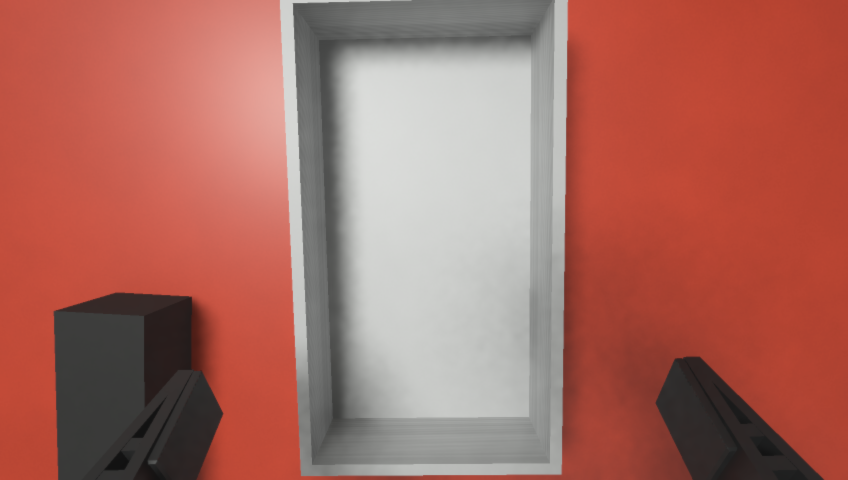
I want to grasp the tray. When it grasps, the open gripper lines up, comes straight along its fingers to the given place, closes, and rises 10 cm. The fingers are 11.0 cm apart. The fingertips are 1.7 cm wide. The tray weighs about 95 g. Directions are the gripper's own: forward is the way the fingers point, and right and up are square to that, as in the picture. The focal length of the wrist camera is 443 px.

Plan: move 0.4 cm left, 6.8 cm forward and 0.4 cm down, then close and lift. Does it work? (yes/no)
yes

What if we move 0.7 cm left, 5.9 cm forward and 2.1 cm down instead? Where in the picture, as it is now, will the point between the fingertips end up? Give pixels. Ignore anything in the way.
(414, 290)
